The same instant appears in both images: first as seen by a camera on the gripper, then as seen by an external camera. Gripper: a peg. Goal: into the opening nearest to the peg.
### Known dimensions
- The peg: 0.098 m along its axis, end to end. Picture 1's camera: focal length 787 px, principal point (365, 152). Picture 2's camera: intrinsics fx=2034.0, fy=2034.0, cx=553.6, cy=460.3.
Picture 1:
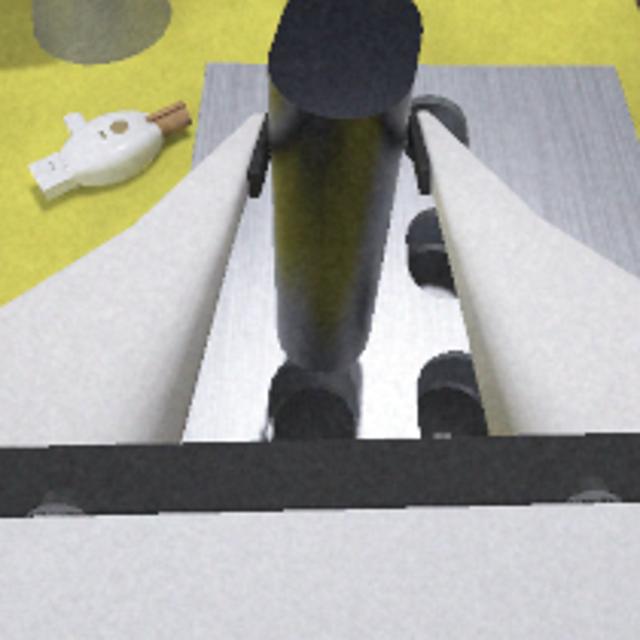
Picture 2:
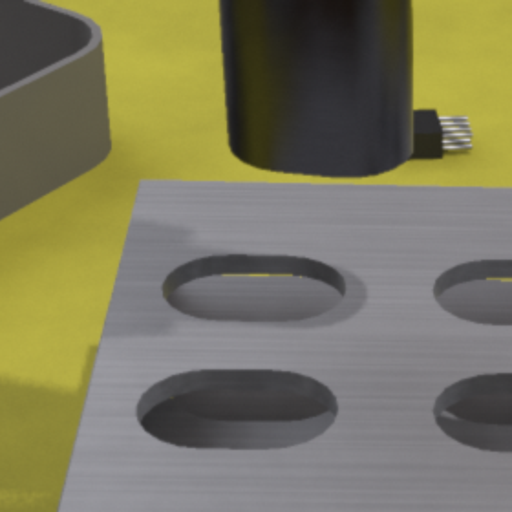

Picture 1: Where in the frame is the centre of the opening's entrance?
(312, 410)
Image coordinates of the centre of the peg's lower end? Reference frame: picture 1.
(327, 310)
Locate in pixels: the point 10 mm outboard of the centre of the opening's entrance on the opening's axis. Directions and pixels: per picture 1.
(312, 396)
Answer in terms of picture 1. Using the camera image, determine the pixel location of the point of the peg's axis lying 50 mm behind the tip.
(335, 203)
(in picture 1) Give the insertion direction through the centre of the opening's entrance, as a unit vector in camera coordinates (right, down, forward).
[-0.03, 0.63, 0.77]
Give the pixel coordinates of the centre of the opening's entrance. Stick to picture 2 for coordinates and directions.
(254, 287)
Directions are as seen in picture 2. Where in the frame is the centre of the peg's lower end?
(321, 143)
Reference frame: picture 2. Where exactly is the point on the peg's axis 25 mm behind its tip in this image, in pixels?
(316, 20)
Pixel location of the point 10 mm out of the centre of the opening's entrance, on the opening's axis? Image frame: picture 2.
(252, 243)
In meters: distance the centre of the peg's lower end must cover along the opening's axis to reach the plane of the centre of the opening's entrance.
0.0340 m
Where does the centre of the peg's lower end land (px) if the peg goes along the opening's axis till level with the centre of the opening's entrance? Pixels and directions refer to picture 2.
(324, 299)
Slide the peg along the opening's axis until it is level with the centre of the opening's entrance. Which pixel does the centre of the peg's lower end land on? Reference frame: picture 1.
(327, 364)
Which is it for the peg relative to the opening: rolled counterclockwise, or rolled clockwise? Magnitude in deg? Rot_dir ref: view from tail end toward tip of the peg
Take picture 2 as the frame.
Clockwise, 10°
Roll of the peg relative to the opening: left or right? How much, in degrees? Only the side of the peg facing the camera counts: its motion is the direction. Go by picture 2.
Left, 10°
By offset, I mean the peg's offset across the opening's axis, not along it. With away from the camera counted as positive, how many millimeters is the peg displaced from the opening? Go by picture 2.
-5.3 mm
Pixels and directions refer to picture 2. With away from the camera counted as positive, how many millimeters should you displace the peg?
5.3 mm
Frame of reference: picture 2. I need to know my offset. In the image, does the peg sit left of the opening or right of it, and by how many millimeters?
Right of it, 13.6 mm
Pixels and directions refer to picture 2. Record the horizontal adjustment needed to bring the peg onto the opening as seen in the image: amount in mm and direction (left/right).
13.6 mm left
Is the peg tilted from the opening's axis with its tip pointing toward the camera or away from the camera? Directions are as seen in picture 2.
Away
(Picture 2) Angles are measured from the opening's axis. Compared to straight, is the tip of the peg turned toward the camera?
No
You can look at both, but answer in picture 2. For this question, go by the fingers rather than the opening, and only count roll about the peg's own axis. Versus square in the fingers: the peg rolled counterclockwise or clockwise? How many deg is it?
Clockwise, 10°
